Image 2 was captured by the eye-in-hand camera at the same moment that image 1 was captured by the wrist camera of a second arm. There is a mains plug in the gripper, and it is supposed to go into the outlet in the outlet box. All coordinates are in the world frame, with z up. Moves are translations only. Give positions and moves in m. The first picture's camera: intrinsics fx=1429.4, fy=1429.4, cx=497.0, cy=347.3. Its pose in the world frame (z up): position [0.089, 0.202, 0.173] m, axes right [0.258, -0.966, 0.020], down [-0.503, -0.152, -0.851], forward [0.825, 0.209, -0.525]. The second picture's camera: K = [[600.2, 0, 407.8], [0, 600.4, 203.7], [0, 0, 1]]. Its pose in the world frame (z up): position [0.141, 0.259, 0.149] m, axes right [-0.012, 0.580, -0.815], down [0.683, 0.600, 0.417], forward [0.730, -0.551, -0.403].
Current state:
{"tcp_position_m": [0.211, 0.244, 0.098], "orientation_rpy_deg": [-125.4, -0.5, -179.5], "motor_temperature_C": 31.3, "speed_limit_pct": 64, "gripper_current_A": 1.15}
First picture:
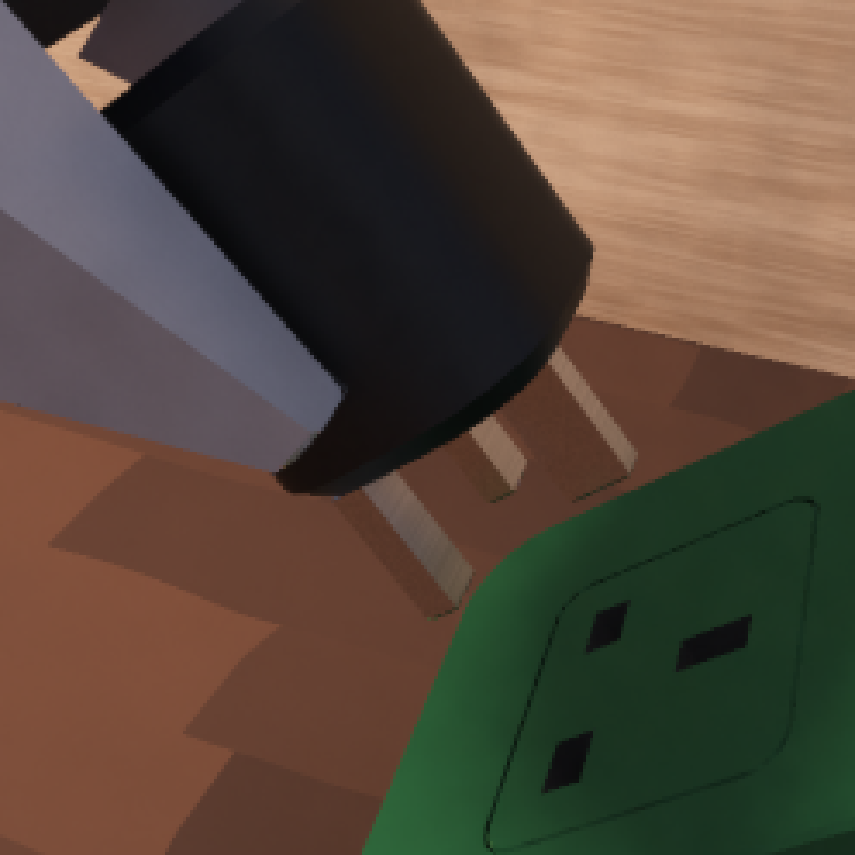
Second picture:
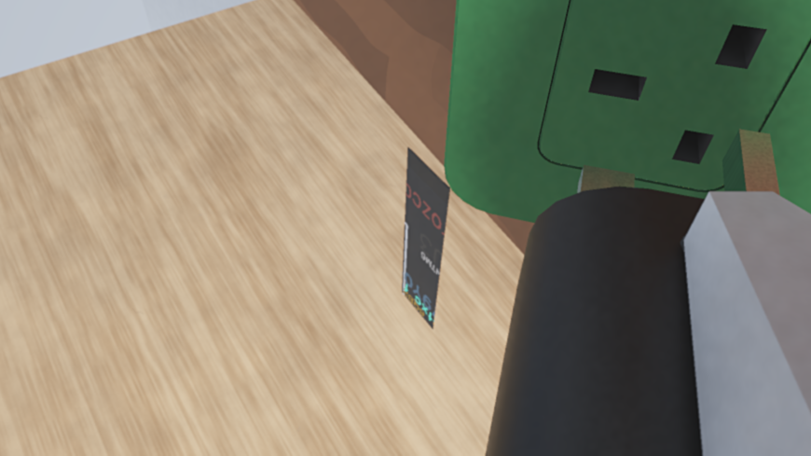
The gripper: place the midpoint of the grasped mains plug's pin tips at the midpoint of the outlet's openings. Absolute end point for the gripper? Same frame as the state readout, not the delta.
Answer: [0.208, 0.230, 0.081]
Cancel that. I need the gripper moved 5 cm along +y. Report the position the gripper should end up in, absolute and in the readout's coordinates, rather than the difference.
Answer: [0.211, 0.294, 0.098]
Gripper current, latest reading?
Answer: 1.15 A
